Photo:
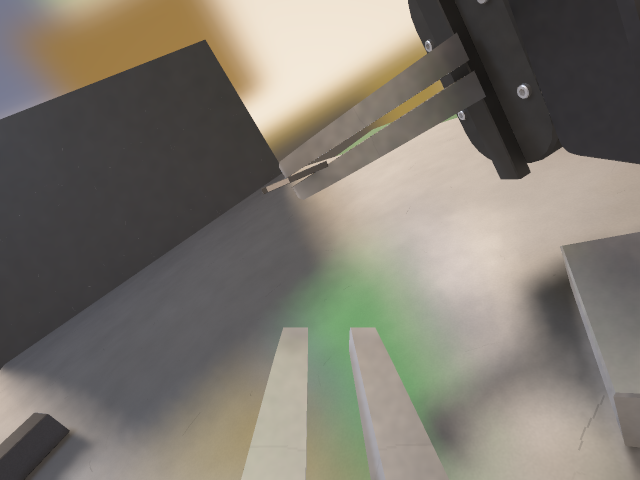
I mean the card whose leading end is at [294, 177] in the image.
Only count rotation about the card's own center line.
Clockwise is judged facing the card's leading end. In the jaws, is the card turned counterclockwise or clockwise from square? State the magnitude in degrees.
clockwise, 9°
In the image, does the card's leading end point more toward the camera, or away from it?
toward
